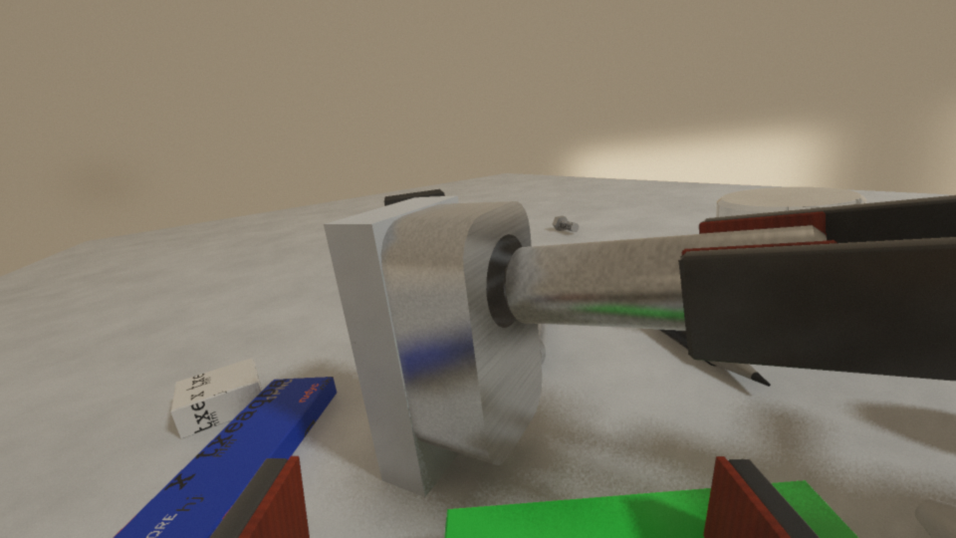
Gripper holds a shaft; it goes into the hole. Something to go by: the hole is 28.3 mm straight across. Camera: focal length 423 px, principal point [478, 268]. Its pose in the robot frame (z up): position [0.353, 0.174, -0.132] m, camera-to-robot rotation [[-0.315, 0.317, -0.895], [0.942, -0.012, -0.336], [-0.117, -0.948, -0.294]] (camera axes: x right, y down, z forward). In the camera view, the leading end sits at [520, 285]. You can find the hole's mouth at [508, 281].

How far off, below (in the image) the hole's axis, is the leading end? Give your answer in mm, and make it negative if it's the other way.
1.0
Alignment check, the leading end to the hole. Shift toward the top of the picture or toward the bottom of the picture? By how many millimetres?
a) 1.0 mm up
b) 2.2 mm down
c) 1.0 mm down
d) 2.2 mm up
a
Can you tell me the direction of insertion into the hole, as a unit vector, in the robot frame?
[-0.19, -0.98, 0.00]
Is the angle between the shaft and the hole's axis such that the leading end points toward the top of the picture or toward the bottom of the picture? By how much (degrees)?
down, 4 deg
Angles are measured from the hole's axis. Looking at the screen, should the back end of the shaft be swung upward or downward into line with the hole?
downward
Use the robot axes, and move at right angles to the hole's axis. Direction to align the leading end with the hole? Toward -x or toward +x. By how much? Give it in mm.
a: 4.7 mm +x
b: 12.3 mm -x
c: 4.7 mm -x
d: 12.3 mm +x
a
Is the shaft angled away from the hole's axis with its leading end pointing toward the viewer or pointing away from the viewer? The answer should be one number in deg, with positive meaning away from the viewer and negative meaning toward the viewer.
6
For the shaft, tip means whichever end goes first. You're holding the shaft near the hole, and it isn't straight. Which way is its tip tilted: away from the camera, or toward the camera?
away
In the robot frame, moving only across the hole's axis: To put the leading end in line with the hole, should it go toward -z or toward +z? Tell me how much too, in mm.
+z, 2.9 mm
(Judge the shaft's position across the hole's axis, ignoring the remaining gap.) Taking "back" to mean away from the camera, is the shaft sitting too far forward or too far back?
too far back
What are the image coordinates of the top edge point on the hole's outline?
[511, 234]
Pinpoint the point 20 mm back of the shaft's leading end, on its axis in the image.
[581, 284]
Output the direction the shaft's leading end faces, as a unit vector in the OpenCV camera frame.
[-0.81, 0.03, 0.59]
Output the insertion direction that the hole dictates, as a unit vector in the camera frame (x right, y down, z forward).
[-0.87, -0.05, 0.50]
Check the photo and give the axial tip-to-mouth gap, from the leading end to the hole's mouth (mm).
1.5 mm
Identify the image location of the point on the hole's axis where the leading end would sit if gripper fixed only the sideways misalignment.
[513, 281]
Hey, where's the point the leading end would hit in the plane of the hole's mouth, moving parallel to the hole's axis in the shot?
[516, 284]
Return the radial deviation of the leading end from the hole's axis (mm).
5.6 mm
